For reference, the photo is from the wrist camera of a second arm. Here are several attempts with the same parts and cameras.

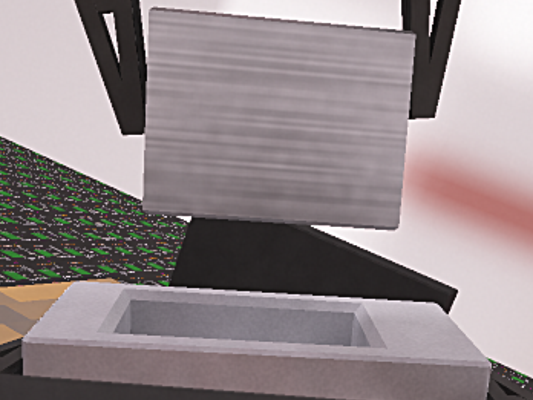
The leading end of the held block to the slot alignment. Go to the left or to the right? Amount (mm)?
4 mm left
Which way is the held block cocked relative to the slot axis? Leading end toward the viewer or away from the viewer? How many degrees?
8 degrees toward
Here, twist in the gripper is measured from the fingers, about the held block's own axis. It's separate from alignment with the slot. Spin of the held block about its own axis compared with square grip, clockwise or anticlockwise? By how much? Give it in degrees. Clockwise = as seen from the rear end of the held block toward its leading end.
1 degree anticlockwise
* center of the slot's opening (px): [244, 316]

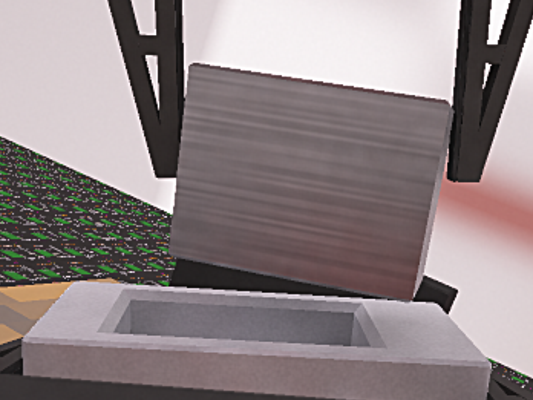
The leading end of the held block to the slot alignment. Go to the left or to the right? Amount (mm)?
11 mm left
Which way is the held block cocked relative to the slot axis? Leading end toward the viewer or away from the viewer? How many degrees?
2 degrees toward
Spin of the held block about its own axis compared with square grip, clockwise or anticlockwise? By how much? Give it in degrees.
17 degrees clockwise
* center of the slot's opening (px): [244, 316]

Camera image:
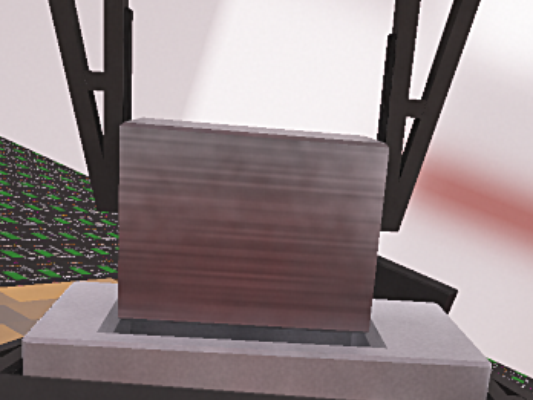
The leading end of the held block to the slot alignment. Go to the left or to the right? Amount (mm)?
0 mm
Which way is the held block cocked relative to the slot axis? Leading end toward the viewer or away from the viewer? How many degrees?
0 degrees
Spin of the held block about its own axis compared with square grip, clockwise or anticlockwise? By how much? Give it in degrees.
0 degrees
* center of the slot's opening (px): [244, 316]

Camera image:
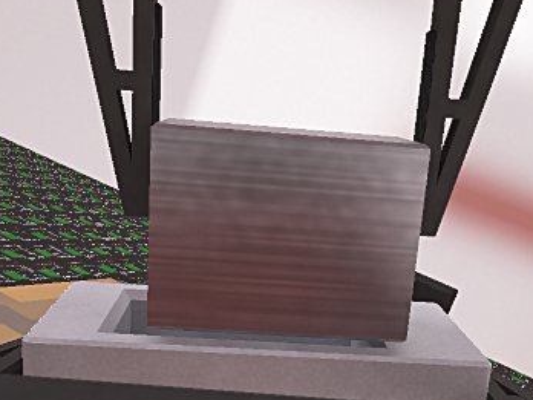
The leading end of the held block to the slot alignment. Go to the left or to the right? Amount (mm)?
6 mm left
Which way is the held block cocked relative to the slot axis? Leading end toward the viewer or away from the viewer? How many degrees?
0 degrees
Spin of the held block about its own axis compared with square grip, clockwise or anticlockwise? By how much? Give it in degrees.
0 degrees
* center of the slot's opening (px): [244, 316]

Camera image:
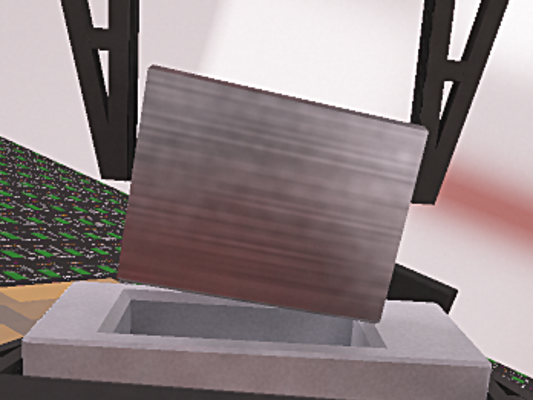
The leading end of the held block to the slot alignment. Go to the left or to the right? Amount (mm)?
0 mm
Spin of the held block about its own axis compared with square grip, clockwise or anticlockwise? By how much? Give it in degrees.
6 degrees anticlockwise
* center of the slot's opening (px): [244, 316]

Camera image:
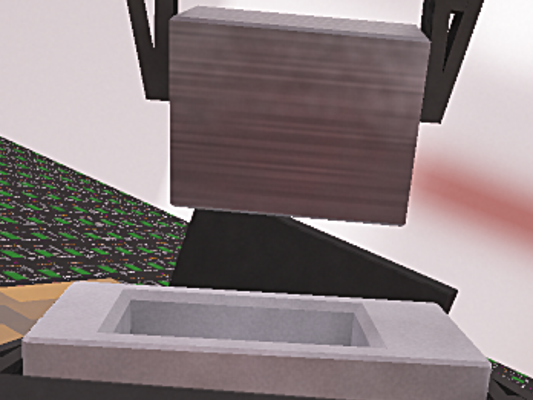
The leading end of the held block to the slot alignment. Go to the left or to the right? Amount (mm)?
8 mm left
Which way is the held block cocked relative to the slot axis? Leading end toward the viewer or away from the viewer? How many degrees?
10 degrees away
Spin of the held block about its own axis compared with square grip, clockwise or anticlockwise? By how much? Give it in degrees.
12 degrees clockwise
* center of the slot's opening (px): [244, 316]
